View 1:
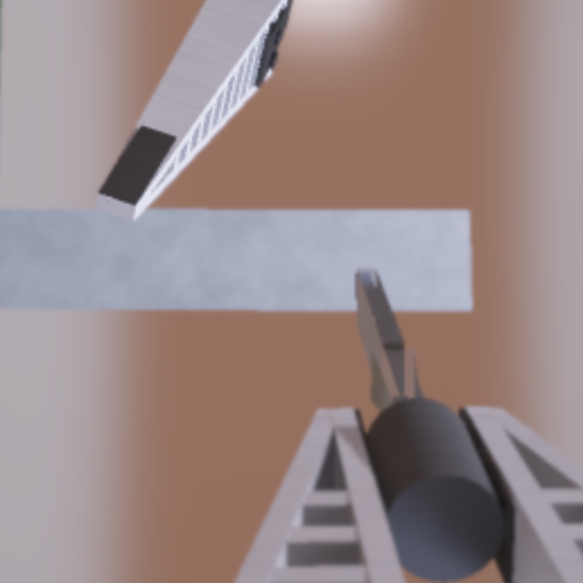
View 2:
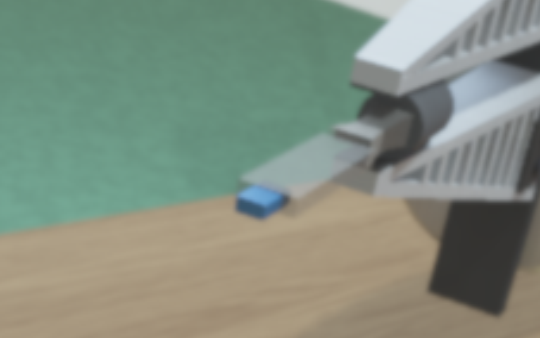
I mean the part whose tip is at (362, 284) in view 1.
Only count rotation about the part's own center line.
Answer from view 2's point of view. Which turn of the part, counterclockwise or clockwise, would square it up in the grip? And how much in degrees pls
0°
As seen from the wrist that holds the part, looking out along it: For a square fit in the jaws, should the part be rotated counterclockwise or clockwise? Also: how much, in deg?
0°
